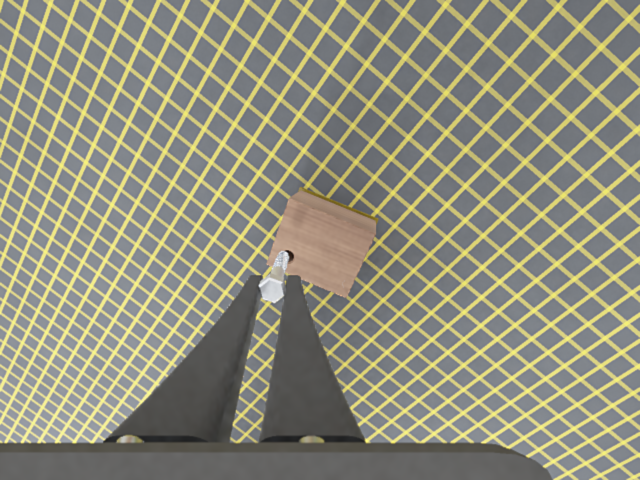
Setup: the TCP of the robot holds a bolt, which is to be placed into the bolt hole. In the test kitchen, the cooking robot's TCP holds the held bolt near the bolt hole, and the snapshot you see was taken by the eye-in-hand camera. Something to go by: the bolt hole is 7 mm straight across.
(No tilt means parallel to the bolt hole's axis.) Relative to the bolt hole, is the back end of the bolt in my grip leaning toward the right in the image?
Yes
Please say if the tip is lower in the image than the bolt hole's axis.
no
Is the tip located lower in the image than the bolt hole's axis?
no
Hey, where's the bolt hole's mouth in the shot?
(287, 256)
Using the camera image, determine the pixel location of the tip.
(283, 256)
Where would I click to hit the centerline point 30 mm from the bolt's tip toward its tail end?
(275, 281)
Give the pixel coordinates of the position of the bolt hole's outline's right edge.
(293, 257)
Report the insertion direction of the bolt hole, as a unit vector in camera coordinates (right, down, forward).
[0.16, -0.29, 0.94]
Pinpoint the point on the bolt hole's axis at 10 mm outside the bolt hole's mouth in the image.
(282, 263)
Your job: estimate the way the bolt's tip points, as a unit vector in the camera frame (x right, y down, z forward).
[0.00, -0.29, 0.96]
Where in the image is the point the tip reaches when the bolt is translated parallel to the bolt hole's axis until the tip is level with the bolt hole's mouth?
(287, 251)
